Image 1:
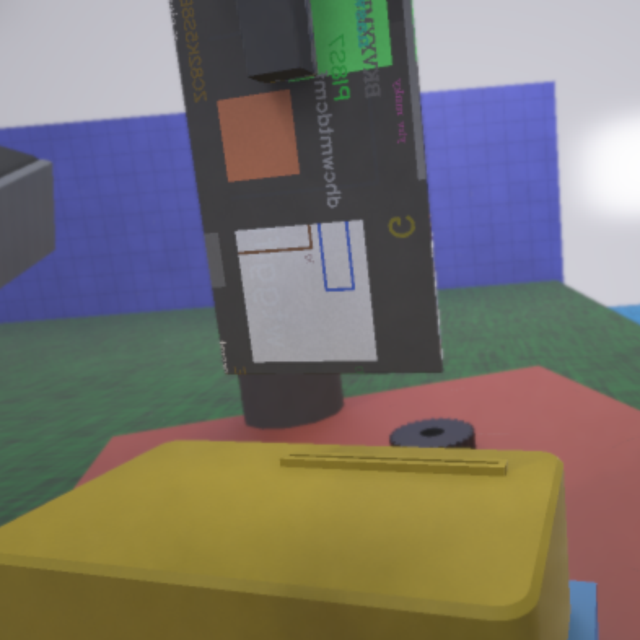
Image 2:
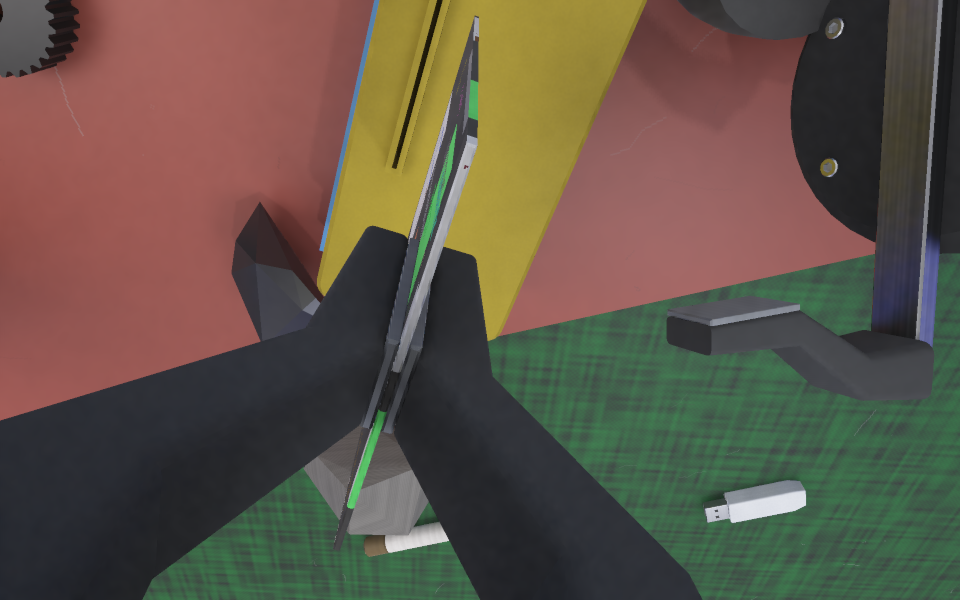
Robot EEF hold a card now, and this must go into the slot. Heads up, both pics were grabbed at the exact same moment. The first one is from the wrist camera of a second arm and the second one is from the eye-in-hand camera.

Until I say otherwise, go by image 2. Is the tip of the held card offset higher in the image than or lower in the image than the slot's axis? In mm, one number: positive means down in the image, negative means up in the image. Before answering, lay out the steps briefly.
Tip at [438, 141], slot at [421, 69]
Gap along the axis ≈ 23.9 mm
Pushed straight in, it lands at [444, 113]
Its miss has a component of 44.7 px down in the image
Scale that way ≈ 4.06 px/mm
Offset = 44.7 / 4.06 = 11.0 mm
Answer: 11.0
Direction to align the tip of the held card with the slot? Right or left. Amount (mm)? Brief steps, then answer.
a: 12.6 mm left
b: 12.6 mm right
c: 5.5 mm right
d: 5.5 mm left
Tip at [438, 141], slot at [421, 69]
Gap along the axis ≈ 23.9 mm
Pushed straight in, it lands at [444, 113]
Its miss has a component of 21.4 px right
Scale that way ≈ 3.92 px/mm
Offset = 21.4 / 3.92 = 5.5 mm
Answer: d
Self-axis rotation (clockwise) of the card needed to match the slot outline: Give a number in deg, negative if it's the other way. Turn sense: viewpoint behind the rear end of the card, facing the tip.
0
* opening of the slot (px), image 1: [388, 458]
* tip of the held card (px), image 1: [328, 373]
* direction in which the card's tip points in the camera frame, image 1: [0.08, 0.98, 0.17]
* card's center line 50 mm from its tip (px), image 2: [419, 238]
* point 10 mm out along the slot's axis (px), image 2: [417, 77]
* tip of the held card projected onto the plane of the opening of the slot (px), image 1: [340, 472]
